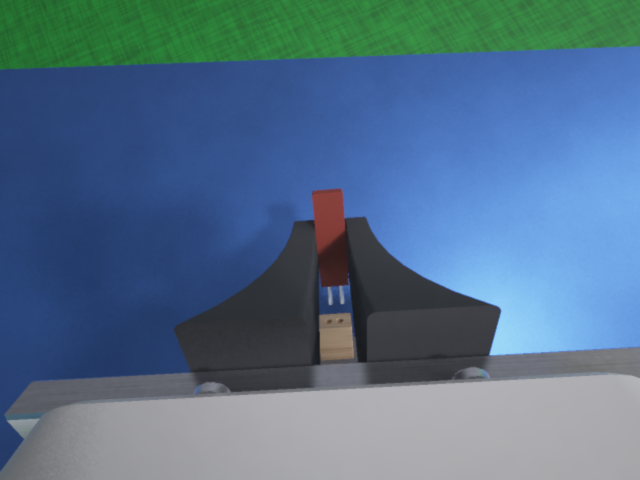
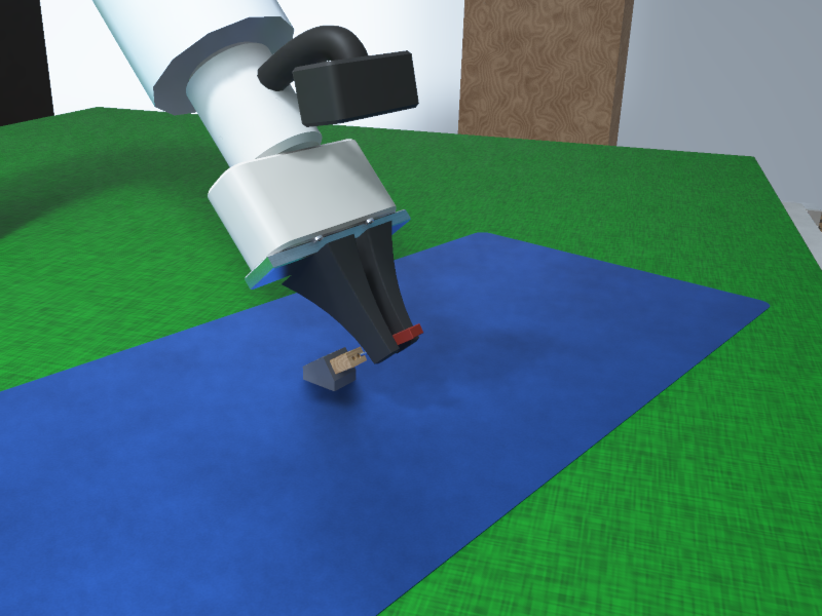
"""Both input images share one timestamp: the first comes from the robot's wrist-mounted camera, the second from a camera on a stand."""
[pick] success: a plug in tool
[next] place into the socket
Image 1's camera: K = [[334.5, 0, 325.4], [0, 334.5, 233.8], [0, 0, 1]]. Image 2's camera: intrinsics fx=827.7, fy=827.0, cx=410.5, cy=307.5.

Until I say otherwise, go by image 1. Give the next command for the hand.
Shift the plug 0.13 cm left. Then push it straight in.
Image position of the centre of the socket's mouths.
(333, 320)
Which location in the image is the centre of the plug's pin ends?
(336, 303)
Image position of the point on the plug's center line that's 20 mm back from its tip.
(331, 242)
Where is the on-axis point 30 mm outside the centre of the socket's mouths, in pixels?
(325, 230)
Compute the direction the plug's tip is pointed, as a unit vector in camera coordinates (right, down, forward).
[0.08, 0.92, 0.38]
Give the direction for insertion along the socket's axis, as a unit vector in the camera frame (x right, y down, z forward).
[0.08, 0.93, 0.37]
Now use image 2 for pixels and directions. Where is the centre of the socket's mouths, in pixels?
(356, 356)
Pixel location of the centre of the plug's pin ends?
(363, 353)
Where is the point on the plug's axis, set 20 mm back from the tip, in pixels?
(393, 340)
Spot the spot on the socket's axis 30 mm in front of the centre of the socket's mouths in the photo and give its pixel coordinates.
(400, 338)
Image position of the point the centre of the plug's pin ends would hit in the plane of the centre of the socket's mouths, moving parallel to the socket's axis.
(354, 357)
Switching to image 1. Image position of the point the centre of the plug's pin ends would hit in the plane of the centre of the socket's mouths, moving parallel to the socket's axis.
(337, 320)
